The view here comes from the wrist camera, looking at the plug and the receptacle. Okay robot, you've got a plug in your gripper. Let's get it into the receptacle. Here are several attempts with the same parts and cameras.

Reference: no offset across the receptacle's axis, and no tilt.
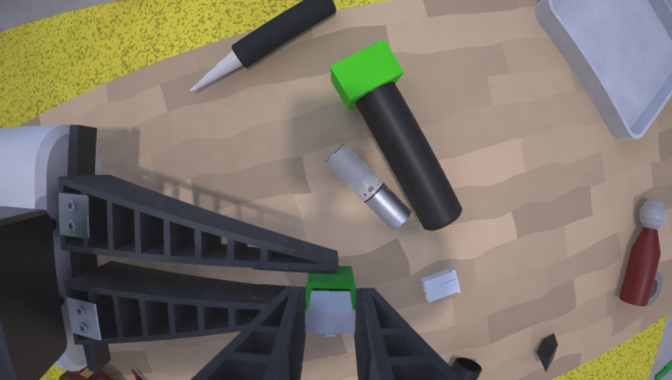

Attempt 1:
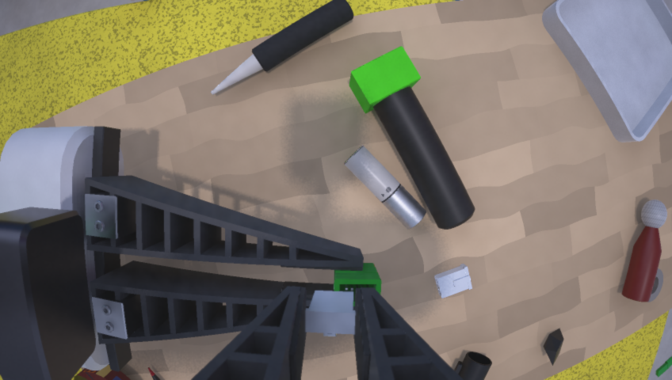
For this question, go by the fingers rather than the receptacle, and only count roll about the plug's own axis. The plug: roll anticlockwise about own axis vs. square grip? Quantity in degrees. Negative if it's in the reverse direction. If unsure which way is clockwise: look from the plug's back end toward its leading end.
0
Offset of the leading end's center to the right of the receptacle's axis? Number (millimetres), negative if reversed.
-8.5
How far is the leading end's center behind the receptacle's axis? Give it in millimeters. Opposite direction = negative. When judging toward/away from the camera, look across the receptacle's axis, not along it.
-1.6
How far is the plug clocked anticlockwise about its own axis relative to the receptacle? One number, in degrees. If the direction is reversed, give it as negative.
0
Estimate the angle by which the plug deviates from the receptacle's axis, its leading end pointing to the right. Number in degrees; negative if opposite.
4
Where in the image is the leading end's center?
(334, 299)
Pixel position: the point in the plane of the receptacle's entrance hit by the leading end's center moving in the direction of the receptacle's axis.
(334, 291)
